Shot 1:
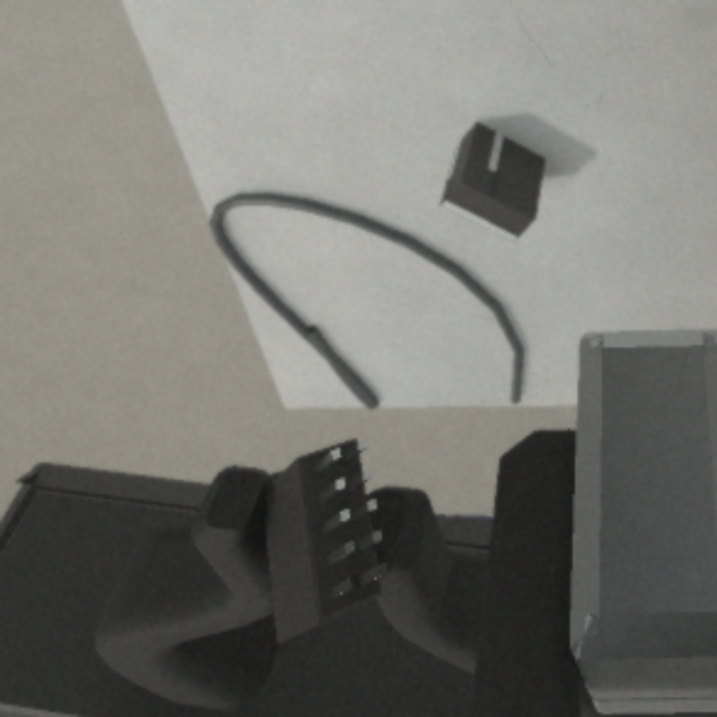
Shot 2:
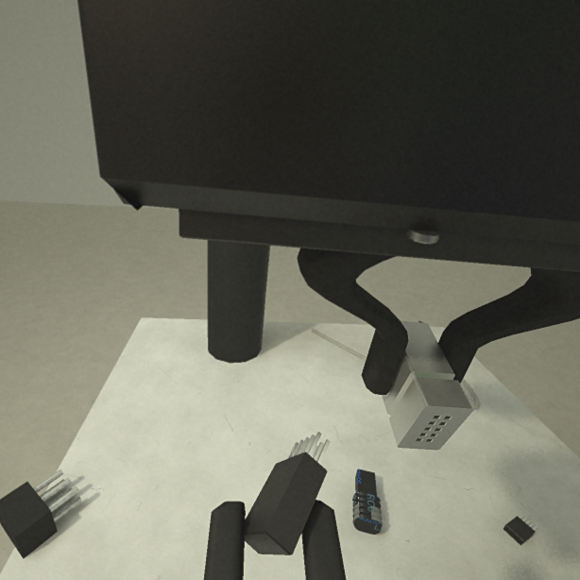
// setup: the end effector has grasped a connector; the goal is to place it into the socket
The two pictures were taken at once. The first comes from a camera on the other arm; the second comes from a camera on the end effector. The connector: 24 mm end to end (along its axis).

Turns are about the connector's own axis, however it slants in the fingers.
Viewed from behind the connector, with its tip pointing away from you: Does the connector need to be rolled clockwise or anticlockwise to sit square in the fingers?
anticlockwise
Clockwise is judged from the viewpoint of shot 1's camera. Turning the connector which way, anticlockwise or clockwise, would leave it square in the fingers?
clockwise
